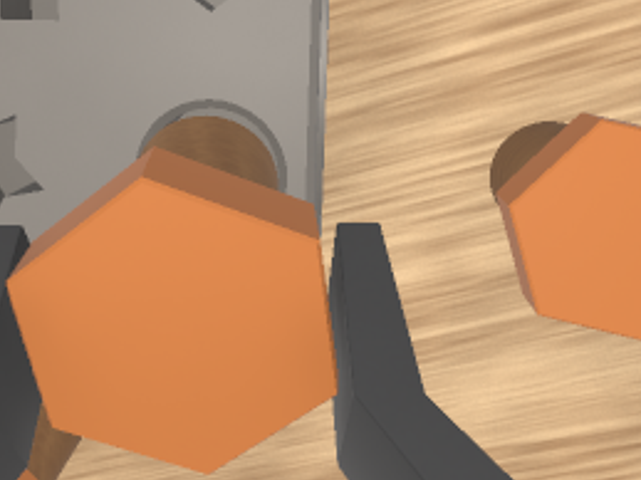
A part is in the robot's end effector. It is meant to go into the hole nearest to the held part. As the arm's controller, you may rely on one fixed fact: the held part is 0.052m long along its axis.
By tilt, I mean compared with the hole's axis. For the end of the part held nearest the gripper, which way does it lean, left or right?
right
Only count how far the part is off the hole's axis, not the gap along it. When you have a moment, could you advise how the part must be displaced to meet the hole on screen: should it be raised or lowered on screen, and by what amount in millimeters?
Lowered, 1 mm
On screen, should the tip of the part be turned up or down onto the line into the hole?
down
